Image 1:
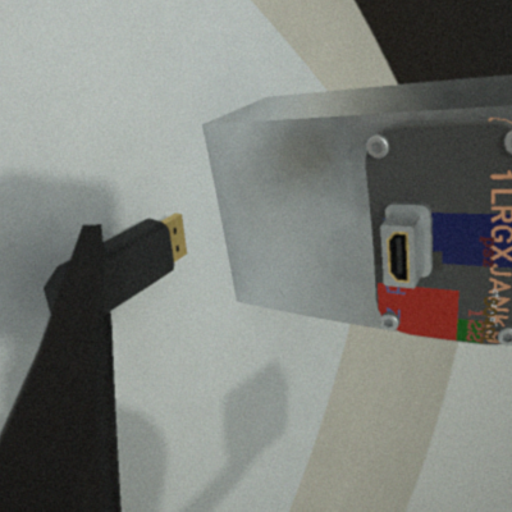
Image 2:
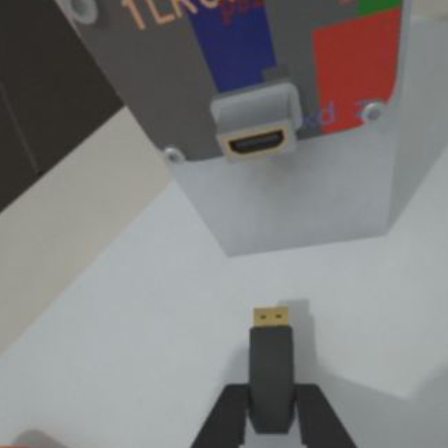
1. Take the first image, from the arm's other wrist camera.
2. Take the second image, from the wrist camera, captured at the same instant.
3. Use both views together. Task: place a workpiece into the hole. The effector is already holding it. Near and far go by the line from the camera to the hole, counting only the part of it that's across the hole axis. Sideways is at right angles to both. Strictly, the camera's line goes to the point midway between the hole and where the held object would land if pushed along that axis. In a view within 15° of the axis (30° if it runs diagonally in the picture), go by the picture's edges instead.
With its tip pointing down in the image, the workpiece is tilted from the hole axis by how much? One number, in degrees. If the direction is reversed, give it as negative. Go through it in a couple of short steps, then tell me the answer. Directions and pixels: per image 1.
Tip at [179, 232]
30 mm back along its center line: [109, 275]
If it were straight, that would be at [109, 275]
The difference has a component of 0.0 px down in the image
At about 3.52 px/mm, that's 0.0 / 3.52 = 0.0 mm
Its rear end leans asin(0.0 / 30) = 0° that way
=> 0

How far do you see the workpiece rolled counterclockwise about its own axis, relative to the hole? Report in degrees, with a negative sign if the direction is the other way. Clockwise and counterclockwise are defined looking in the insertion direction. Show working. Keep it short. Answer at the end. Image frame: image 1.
Across its tip, its midline runs from [177, 212] to [182, 252]
Matched to the hole, that would run from [175, 212] to [184, 252]
So it's rolled about 6° clockwise
=> -6

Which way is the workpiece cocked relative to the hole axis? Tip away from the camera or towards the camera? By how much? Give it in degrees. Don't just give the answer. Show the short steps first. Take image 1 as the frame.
If it were straight, the workpiece would be seen about 50° from end-on
It's seen about 50° from end-on
Its rear end leans 50 - 50 = 0°
=> 0 deg

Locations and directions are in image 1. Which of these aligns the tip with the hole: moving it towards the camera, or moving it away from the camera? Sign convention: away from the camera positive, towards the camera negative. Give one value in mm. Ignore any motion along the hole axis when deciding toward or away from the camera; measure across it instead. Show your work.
Image 1: tip at [179, 232], hole at [398, 257]
Image 2: tip at [271, 309], hole at [257, 143]
Let g be the gap along the axis, d the offset away from image 1's camera, and s the offset downward in image 1
s ≈ -49.2 mm
In image 1 it looks 31.4 mm out along the axis: 0.56 g + 0.79 d + 0.25 s = 31.4
In image 2 it looks 6.7 mm across the axis (right is positive): 0.83 d + 0.56 s = 6.7
Solving: g = 19.8 mm, d = 41.3 mm
=> -41.3

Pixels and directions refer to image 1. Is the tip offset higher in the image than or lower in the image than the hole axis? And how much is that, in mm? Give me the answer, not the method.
higher, 49.2 mm

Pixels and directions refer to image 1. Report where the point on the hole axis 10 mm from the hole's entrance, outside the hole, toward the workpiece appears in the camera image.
[386, 275]

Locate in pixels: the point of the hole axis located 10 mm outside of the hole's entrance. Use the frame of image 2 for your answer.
[256, 173]

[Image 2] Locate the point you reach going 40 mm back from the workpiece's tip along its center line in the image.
[271, 408]

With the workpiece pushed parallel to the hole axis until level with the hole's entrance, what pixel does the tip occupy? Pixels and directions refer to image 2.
[271, 266]

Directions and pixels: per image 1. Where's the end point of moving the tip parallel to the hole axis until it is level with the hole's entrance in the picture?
[217, 209]
